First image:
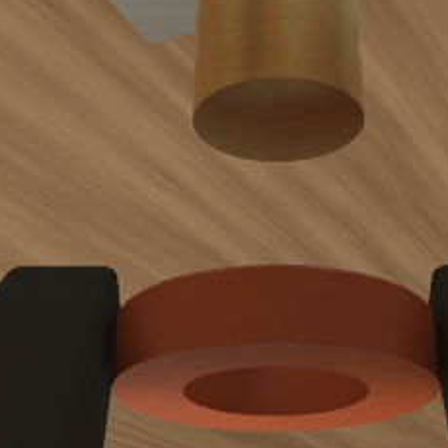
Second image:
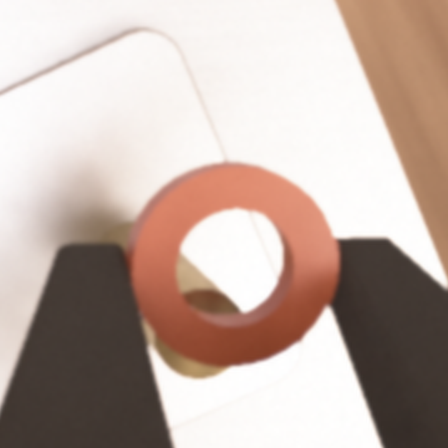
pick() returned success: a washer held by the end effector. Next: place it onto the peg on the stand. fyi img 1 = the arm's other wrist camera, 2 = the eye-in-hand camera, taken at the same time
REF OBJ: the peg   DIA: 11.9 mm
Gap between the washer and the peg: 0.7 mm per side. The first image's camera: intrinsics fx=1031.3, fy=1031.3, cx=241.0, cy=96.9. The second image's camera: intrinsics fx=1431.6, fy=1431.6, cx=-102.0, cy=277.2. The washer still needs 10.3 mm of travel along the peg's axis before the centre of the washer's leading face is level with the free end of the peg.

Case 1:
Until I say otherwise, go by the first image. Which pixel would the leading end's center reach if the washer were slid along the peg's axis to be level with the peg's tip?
[273, 194]

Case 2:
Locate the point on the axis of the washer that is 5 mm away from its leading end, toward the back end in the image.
[275, 389]

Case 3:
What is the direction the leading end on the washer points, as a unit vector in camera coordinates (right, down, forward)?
[0.00, -0.86, 0.51]

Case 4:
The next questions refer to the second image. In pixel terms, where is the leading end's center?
[224, 259]

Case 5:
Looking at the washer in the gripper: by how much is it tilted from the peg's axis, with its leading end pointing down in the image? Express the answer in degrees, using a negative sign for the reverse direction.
0

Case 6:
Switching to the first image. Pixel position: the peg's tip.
[278, 122]

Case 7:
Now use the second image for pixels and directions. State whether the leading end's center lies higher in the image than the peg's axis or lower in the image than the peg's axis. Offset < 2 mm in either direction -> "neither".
higher

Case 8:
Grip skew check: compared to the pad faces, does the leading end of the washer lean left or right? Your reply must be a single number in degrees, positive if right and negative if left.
0

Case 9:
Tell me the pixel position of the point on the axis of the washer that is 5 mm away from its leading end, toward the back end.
[235, 268]

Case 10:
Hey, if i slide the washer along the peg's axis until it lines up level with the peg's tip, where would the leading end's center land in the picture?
[204, 243]

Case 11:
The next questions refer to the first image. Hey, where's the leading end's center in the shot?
[274, 321]

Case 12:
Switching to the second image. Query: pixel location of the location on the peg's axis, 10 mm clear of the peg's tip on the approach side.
[220, 355]

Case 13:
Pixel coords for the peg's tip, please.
[201, 334]
